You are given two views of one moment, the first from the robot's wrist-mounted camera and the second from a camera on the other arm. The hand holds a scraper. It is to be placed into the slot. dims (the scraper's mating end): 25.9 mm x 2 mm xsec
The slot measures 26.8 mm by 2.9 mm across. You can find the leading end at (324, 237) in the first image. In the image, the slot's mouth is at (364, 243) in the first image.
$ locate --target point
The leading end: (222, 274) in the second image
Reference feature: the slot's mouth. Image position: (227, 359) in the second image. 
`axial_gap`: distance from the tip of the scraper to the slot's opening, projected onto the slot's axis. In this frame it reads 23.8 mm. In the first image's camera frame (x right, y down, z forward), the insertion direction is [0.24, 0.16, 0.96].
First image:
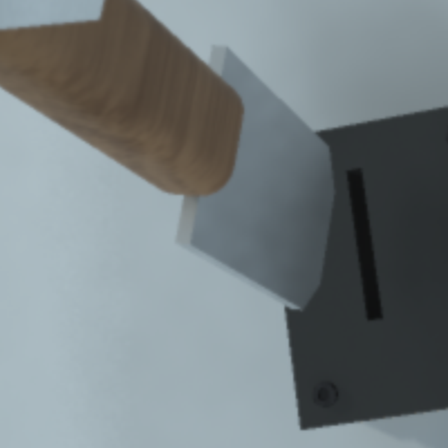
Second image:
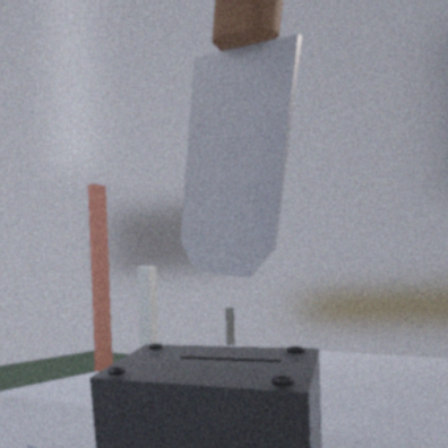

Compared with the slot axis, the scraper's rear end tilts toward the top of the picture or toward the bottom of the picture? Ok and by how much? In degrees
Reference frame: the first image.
up, 9°
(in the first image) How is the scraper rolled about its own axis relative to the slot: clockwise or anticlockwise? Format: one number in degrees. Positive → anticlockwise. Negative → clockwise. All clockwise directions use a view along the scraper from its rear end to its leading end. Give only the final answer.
-15
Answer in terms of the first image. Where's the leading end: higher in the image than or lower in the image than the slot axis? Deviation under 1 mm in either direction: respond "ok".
ok
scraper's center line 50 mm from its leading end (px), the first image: (217, 154)
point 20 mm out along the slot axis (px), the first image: (331, 237)
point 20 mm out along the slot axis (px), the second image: (224, 287)
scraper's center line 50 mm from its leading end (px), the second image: (241, 73)
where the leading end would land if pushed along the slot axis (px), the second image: (226, 359)
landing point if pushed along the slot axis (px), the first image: (364, 245)
